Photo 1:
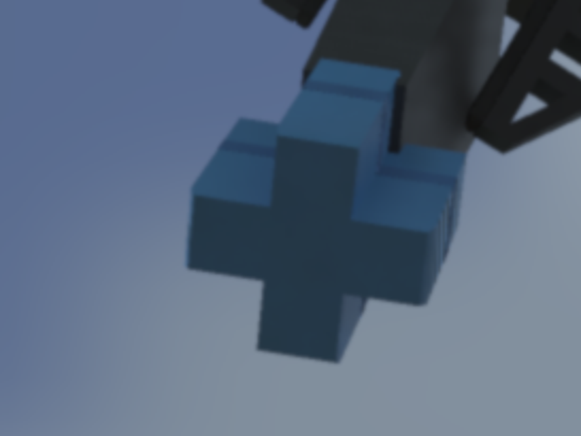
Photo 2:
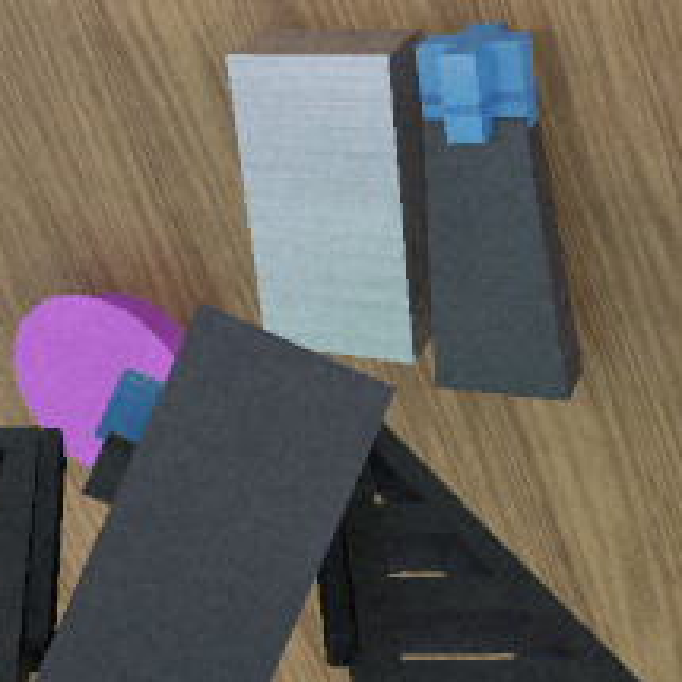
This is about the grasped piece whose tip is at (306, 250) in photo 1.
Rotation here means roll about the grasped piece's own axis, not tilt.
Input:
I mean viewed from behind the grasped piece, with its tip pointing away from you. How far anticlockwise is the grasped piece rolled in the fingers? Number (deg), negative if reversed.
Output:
-25
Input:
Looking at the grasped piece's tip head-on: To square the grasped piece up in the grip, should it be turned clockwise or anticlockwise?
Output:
Clockwise
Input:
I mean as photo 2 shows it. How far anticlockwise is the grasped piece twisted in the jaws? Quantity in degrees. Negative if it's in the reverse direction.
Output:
-25
